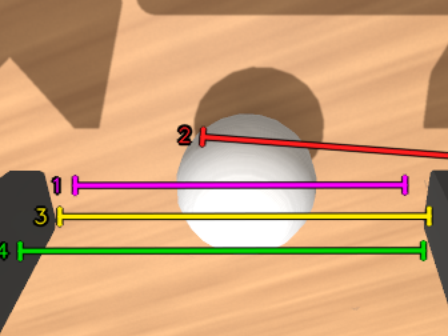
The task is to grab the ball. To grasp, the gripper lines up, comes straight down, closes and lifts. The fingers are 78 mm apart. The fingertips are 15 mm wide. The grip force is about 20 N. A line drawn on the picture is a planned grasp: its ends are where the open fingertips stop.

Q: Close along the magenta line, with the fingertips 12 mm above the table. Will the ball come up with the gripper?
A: Yes.
